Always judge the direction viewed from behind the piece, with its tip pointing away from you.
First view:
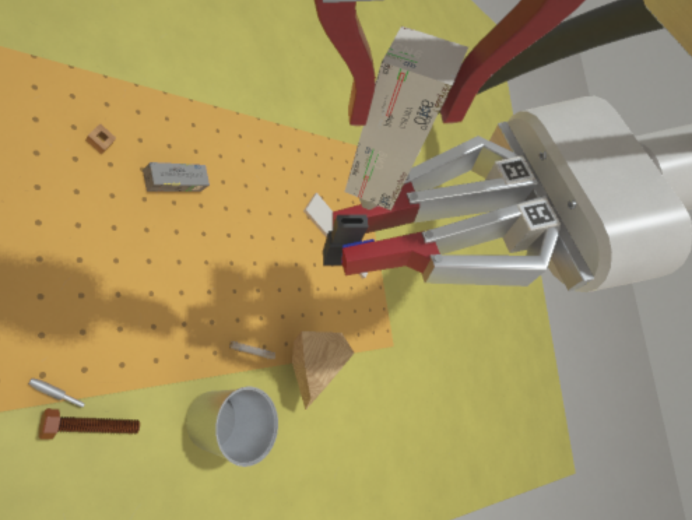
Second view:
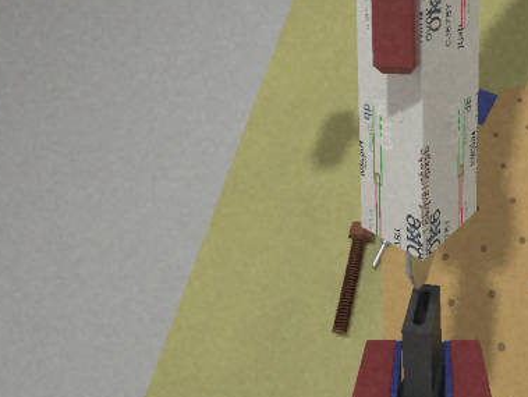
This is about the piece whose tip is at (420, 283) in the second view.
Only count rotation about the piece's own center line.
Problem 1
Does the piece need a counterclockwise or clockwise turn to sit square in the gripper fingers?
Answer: Counterclockwise
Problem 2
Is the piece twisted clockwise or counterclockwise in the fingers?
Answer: Clockwise
